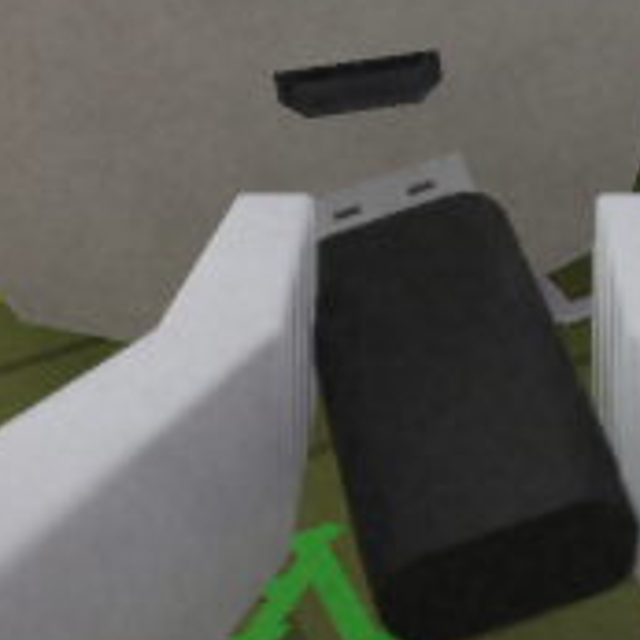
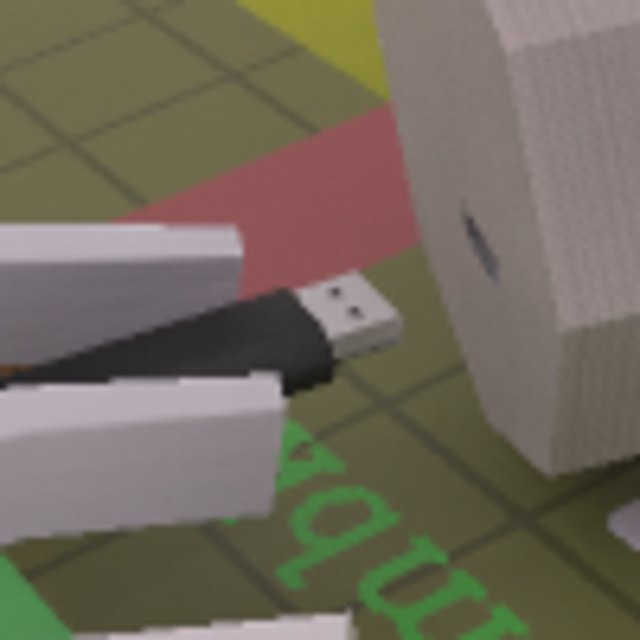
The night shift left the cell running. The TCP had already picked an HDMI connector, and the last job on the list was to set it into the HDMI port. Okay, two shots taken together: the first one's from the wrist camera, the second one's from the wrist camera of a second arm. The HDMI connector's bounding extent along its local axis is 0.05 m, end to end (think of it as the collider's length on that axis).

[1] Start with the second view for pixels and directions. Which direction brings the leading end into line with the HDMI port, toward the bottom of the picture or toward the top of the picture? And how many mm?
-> 4.3 mm up
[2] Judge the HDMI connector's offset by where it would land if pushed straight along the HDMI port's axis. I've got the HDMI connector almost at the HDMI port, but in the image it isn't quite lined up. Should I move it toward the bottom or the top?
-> top
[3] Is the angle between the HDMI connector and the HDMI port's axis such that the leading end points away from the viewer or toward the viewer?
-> away
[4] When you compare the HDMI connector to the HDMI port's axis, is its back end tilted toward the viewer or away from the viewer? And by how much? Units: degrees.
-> 7° toward
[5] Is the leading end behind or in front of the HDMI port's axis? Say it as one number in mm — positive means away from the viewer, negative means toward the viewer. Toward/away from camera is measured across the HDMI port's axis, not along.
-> 1.4
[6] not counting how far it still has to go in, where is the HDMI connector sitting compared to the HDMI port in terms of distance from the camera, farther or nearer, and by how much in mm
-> farther, 1.4 mm
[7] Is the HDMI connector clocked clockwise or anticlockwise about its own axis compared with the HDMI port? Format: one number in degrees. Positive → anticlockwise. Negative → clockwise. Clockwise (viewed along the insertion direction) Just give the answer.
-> 8
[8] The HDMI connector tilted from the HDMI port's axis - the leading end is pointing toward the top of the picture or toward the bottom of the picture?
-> up
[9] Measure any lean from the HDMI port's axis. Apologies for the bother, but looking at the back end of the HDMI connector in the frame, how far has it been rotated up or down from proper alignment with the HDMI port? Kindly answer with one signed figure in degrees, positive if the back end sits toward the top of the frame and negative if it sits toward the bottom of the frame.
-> -4°
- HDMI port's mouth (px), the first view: (359, 86)
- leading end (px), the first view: (384, 199)
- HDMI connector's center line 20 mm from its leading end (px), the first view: (426, 324)
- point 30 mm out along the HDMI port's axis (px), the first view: (363, 264)
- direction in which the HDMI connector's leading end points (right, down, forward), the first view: [-0.18, -0.50, 0.84]
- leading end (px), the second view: (382, 309)
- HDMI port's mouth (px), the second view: (481, 247)
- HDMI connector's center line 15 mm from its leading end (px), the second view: (261, 348)
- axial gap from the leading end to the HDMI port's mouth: 12.8 mm
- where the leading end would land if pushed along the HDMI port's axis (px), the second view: (487, 284)
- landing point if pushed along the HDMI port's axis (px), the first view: (381, 129)
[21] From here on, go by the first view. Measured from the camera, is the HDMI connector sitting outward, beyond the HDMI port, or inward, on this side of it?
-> Outward
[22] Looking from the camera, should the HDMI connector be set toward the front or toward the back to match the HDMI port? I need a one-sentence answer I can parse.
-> It should be set toward the front.
